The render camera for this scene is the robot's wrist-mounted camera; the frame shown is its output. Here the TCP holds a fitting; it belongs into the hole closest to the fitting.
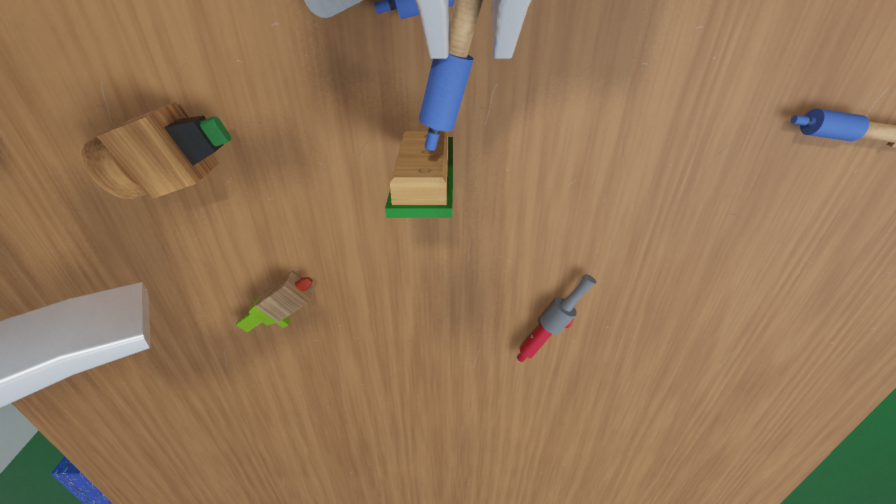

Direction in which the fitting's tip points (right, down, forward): [-0.27, 0.79, 0.55]
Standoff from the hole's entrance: 8.5 mm
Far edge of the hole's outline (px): (424, 167)

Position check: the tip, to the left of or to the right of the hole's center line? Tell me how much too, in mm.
Right, 2.1 mm

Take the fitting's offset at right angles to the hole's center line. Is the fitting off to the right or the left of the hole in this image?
The right
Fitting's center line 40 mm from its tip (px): (462, 24)
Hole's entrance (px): (424, 170)
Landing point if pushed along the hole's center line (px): (430, 170)
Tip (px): (429, 148)
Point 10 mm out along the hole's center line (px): (423, 144)
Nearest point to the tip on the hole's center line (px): (423, 148)

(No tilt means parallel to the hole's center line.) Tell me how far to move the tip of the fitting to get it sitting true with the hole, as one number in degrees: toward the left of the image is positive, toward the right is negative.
-16°

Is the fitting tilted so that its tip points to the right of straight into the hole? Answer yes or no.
no
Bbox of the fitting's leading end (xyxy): [424, 145, 435, 150]
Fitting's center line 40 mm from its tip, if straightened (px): (425, 18)
